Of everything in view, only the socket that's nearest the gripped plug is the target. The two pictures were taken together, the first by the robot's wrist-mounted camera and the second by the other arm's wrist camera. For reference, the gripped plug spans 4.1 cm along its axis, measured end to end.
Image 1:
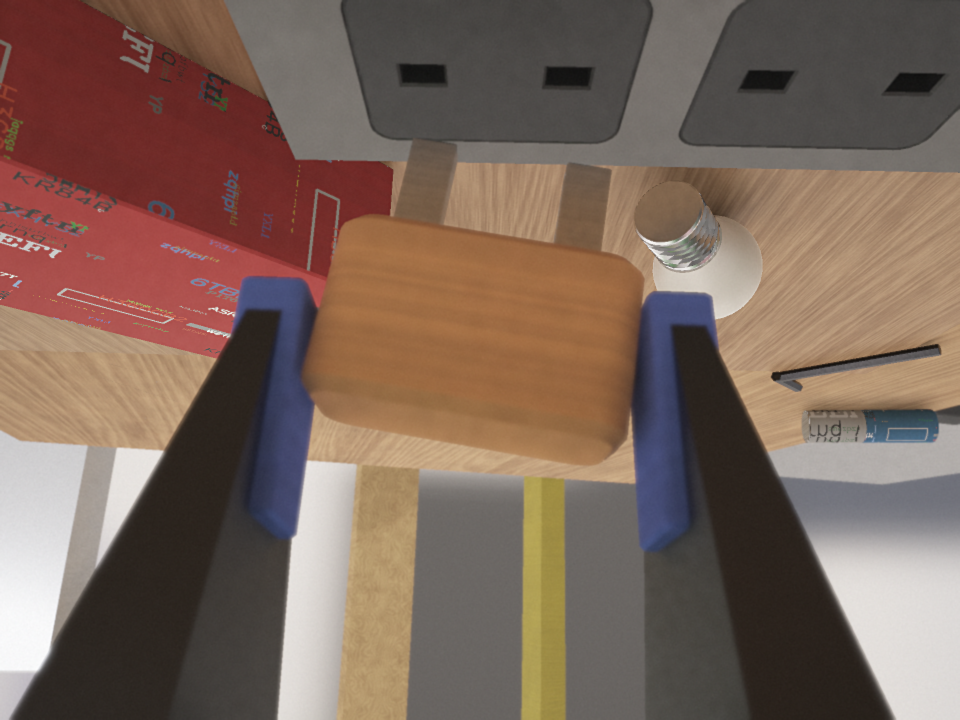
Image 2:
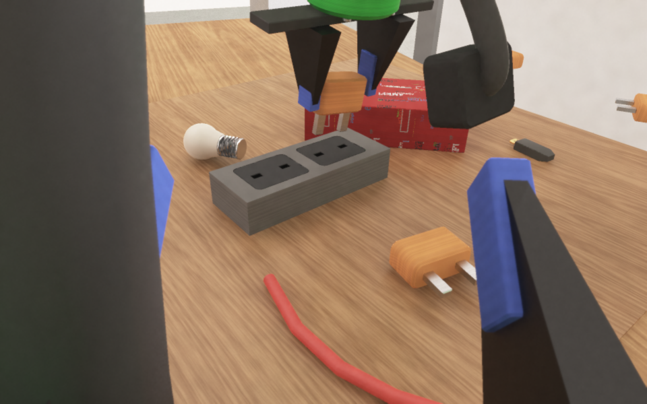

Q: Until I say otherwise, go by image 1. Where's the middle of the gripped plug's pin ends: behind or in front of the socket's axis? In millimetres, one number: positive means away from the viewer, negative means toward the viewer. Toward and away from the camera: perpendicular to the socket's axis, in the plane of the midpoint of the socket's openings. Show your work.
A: Image 1: leading end at (511, 159), socket at (495, 77)
Image 2: leading end at (329, 132), socket at (331, 149)
Let g be the gap along the axis, d the offset away from image 1's camera, and s the offset to the right in image 1
s ≈ 2.7 mm
In image 1 it looks 10.9 mm out along the axis: 0.78 g + 0.63 d - 0.01 s = 10.9
In image 2 it looks -1.3 mm across the axis (right is positive): -0.66 d - 0.75 s = -1.3
Solving: g = 14.9 mm, d = -1.1 mm
Final answer: -1.1

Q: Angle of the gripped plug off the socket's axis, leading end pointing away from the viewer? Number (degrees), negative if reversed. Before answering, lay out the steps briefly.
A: If it were straight, the gripped plug would be seen about 57° from end-on
It's seen about 54° from end-on
Its tail end leans 57 - 54 = 3° toward the viewer, so its leading end points away from the viewer
Final answer: +3

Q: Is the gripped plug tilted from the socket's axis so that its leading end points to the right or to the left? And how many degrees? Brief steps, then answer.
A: Leading end at (511, 159)
30 mm back along its center line: (475, 352)
If it were straight, that would be at (508, 359)
The difference has a component of 33.2 px to the left
At about 7.68 px/mm, that's 33.2 / 7.68 = 4.3 mm
Its tail end leans asin(4.3 / 30) = 8° that way, so its leading end points to the right
Final answer: right, 8°

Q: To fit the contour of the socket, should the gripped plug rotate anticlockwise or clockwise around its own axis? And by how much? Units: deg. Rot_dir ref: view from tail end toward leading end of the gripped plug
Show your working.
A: Across its leading end, its midline runs from (414, 143) to (609, 175)
Matched to the socket, that would run from (415, 145) to (610, 173)
So it's rolled about 1° clockwise
Final answer: anticlockwise, 1°
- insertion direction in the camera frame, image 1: [0.03, -0.96, 0.29]
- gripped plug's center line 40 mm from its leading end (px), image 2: (339, 76)
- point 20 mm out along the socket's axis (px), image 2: (331, 124)
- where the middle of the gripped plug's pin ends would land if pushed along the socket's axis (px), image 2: (329, 151)
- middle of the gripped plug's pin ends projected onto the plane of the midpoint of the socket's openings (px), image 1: (513, 72)

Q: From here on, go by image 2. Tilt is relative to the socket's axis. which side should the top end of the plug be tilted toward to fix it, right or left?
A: left

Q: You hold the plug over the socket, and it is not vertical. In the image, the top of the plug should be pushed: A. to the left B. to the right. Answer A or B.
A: A
